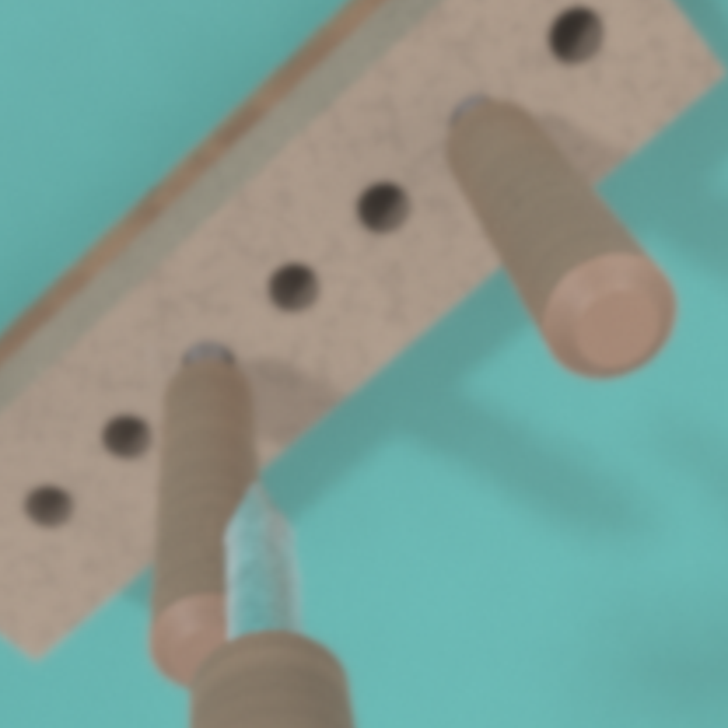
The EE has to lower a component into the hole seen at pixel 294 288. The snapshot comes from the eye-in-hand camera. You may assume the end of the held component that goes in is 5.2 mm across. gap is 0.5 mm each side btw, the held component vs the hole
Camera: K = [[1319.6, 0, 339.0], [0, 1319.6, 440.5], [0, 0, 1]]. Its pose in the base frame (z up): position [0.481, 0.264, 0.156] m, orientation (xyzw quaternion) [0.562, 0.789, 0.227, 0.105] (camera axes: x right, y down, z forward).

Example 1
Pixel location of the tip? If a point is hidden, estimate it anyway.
(255, 486)
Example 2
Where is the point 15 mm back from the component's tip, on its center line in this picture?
(263, 595)
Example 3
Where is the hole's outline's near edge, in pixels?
(291, 263)
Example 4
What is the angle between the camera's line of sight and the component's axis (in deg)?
30
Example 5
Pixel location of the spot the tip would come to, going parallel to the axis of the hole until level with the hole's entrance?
(240, 261)
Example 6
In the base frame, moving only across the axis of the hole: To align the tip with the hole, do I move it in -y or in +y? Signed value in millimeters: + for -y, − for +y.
-6.8
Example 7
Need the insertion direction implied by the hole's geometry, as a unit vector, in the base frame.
[0.00, 0.00, -1.00]
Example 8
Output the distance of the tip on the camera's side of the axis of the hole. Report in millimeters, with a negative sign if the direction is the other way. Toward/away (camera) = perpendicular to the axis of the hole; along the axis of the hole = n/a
3.9
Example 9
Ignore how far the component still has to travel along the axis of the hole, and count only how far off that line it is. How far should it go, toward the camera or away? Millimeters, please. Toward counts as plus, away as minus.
-3.9 mm
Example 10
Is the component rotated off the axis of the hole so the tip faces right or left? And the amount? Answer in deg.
0°
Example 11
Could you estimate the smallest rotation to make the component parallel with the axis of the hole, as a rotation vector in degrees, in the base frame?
[0, 0, 0]
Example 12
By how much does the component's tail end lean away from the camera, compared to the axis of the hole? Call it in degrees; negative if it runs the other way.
0
